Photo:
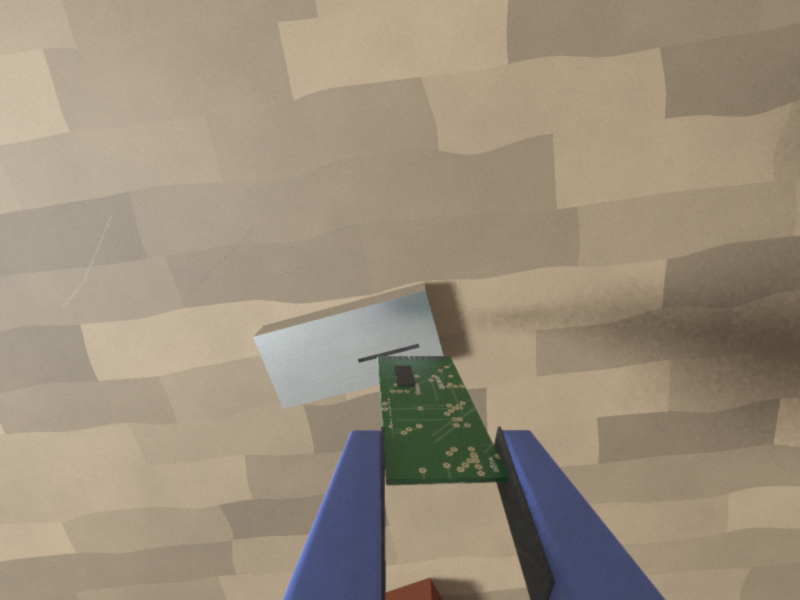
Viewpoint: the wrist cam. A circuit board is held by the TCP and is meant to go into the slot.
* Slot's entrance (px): (388, 353)
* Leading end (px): (414, 357)
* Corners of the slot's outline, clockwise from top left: (357, 359), (418, 343), (419, 347), (358, 363)
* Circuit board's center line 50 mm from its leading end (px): (437, 443)
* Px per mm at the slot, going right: 2.4
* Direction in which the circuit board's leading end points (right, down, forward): [-0.08, -0.28, 0.96]
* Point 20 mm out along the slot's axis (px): (386, 376)
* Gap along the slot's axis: 21.8 mm
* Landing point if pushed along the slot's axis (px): (412, 334)
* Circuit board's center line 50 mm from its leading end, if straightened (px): (419, 447)
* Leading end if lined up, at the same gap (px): (386, 378)
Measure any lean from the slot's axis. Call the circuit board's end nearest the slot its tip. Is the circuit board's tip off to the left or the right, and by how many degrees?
The left, 5°
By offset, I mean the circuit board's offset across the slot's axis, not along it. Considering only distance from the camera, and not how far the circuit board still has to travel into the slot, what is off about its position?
It is too close to the camera
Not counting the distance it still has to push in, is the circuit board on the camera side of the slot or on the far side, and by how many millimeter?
On the camera side, 8.6 mm.
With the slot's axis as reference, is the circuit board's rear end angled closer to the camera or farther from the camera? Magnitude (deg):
Closer, 1°
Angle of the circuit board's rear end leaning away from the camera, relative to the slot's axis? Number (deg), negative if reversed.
-1
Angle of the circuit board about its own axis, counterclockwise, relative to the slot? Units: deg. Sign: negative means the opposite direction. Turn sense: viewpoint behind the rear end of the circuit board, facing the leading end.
-18
